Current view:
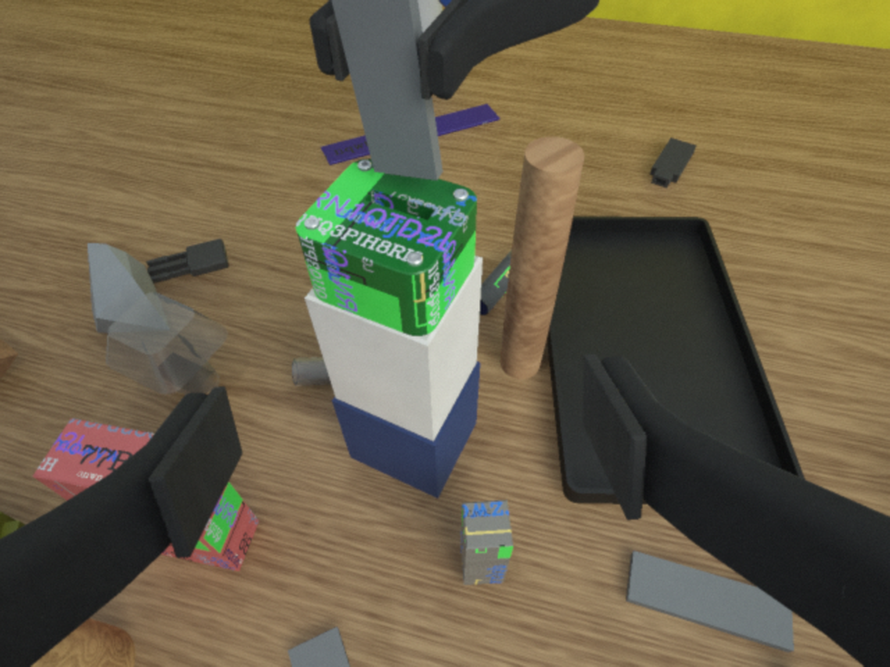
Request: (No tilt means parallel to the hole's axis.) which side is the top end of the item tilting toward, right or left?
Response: left

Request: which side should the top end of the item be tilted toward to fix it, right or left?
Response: right

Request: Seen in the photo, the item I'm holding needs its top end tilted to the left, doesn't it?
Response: No

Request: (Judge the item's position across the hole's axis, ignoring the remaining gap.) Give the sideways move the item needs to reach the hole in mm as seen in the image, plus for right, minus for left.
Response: -3 mm

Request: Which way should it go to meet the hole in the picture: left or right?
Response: Left

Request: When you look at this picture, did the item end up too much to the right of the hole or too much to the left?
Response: right

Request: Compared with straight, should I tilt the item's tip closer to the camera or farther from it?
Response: Farther from the camera.

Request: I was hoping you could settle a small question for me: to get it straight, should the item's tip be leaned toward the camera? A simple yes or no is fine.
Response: No

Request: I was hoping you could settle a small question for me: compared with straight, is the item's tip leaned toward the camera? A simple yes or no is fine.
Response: Yes

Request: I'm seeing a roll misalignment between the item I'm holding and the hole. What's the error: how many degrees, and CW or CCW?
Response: 4° CCW

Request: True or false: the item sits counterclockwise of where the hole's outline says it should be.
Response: True.

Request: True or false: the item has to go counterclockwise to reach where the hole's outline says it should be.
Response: False.

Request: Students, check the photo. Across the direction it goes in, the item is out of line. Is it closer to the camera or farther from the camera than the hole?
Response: Farther
